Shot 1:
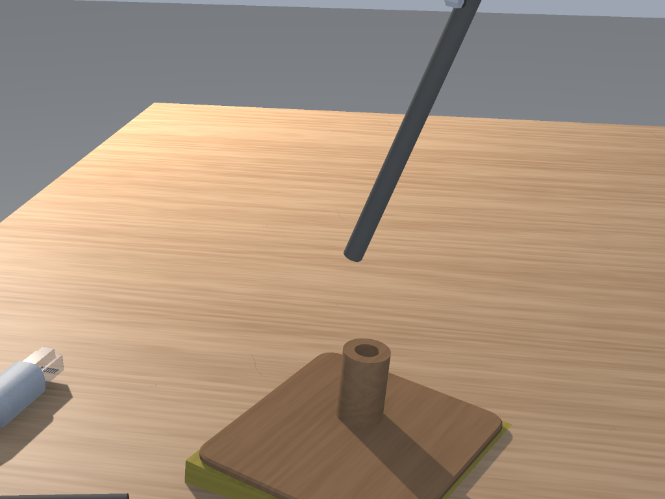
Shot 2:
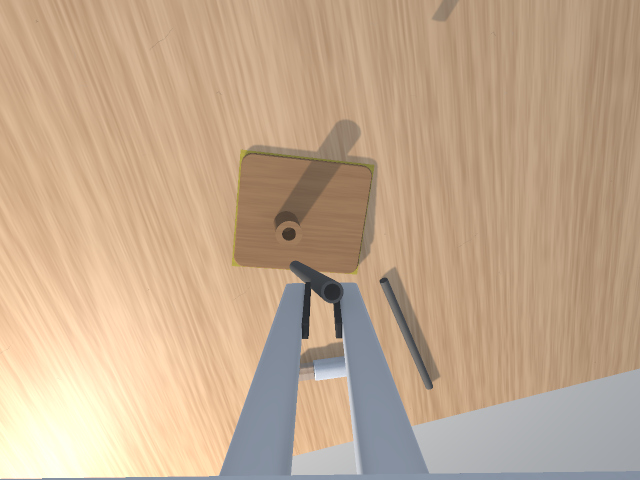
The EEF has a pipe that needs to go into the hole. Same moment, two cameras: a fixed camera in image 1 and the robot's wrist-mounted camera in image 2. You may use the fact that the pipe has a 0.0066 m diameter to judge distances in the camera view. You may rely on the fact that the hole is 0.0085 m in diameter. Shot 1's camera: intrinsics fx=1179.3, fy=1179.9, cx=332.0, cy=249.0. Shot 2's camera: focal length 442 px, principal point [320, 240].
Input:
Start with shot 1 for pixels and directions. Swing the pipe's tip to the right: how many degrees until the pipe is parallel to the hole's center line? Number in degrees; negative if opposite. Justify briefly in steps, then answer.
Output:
Tip at [352, 255]
50 mm back along its center line: [410, 129]
If it were straight, that would be at [368, 112]
The difference has a component of 43.8 px to the right
At about 3.22 px/mm, that's 43.8 / 3.22 = 13.6 mm
Its tail end leans asin(13.6 / 50) = 16° that way, so its tip points to the left
Final answer: 16
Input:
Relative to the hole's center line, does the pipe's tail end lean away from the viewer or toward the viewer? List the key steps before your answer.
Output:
If it were straight, the pipe would be seen about 64° from end-on
It's seen about 59° from end-on
Its tail end leans 64 - 59 = 5° toward the viewer, so its tip points away from the viewer
Final answer: toward
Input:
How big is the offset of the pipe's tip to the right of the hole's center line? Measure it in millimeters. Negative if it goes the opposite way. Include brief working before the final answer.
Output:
Tip at [352, 255], hole at [366, 350]
Gap along the axis ≈ 34.1 mm
Pushed straight in, it lands at [343, 344]
Its miss has a component of 24.2 px to the left
Scale that way ≈ 2.92 px/mm
Offset = 24.2 / 2.92 = 8.3 mm
Final answer: -8.3
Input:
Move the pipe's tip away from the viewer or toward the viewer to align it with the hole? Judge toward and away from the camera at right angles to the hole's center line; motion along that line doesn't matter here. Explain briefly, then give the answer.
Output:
Shot 1: tip at [352, 255], hole at [366, 350]
Shot 2: tip at [295, 266], hole at [289, 234]
Let g be the gap along the axis, d the offset away from shot 1's camera, and s the offset to the right in shot 1
s ≈ -8.3 mm
In shot 1 it looks 30.5 mm out along the axis: 0.86 g + 0.5 d + 0.01 s = 30.5
In shot 2 it looks -1.5 mm across the axis (right is positive): -1.0 d - 0.09 s = -1.5
Solving: g = 34.3 mm, d = 2.2 mm
Final answer: toward
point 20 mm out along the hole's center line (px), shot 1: [373, 299]
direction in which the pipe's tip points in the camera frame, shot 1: [-0.35, 0.79, 0.51]
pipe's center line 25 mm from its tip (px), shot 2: [300, 269]
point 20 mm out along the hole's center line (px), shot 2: [291, 243]
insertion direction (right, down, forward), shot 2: [-0.15, -0.29, 0.95]
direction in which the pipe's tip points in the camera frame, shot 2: [-0.14, 0.00, 0.99]
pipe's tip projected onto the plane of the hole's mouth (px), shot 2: [290, 247]
